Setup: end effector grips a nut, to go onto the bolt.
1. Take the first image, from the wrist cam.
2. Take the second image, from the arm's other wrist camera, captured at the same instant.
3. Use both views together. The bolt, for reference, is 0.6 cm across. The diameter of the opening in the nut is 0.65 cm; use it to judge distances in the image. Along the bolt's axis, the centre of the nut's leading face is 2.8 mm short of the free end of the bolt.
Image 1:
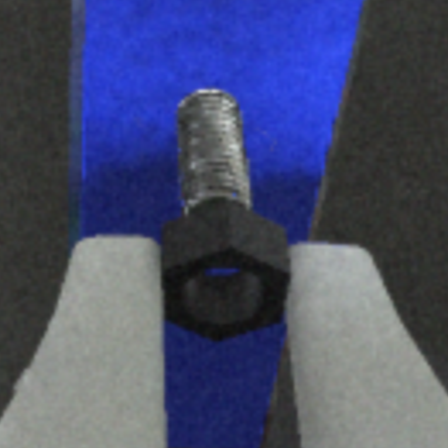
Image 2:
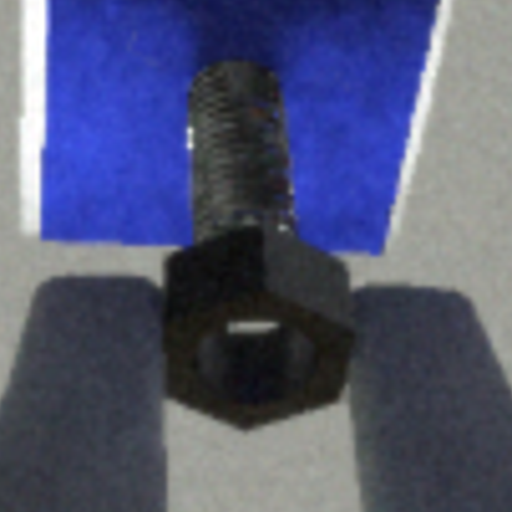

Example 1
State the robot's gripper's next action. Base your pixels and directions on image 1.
It's lined up and straight, so guide it straight on.
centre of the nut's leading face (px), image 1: (219, 247)
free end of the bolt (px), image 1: (217, 220)
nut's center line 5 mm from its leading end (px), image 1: (223, 295)
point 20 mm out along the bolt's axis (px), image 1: (236, 434)
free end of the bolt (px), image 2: (246, 254)
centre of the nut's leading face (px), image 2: (249, 290)
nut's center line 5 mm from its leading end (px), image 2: (255, 362)
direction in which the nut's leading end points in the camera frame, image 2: [0.01, -0.67, 0.74]
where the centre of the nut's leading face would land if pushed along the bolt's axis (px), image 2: (246, 252)
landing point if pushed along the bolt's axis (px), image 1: (217, 221)
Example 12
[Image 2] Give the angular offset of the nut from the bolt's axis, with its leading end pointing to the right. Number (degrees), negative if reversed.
0
